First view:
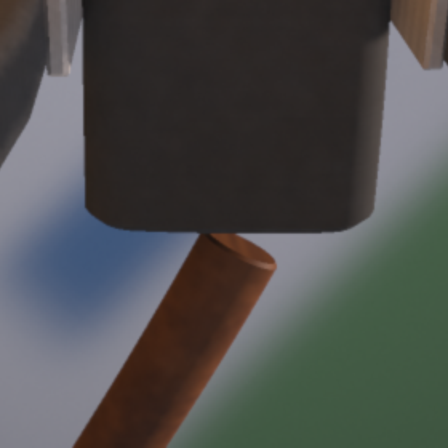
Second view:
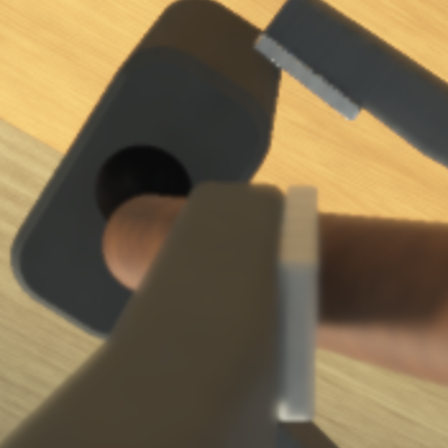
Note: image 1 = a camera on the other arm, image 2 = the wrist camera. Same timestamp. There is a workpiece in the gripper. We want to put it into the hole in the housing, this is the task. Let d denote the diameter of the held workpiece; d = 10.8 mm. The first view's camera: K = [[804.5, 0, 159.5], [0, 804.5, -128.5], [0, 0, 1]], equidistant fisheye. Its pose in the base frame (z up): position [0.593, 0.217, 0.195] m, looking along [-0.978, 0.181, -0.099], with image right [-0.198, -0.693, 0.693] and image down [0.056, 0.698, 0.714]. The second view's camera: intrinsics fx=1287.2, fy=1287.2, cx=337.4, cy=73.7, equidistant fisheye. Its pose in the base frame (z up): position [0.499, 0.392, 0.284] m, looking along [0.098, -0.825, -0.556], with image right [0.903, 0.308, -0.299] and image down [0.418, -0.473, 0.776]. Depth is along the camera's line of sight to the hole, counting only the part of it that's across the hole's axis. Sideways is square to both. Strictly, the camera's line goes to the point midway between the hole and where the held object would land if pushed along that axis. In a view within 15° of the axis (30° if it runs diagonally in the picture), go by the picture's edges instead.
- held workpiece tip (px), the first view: (241, 245)
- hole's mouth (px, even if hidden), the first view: (216, 203)
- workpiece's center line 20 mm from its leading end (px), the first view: (168, 369)
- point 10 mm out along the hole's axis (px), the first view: (213, 267)
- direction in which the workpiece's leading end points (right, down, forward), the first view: [0.46, -0.87, 0.15]
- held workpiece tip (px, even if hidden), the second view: (148, 243)
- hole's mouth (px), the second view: (143, 192)
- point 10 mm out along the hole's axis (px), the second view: (131, 220)
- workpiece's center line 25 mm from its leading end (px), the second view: (230, 260)
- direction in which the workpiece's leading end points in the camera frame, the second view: [-0.44, 0.06, 0.89]
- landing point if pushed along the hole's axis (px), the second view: (153, 230)
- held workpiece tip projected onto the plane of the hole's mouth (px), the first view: (243, 215)

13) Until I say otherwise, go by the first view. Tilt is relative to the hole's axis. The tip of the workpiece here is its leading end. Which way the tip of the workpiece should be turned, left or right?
It should be turned to the left.

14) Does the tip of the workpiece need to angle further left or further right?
Further left

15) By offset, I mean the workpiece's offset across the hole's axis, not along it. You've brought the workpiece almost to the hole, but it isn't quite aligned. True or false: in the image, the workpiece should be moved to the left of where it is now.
True

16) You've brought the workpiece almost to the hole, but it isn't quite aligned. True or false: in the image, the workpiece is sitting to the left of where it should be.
False

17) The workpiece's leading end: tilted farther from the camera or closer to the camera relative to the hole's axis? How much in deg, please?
16° farther

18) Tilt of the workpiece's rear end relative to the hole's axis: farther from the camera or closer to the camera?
closer

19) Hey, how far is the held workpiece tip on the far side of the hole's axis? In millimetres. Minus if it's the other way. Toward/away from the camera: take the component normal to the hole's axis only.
-3
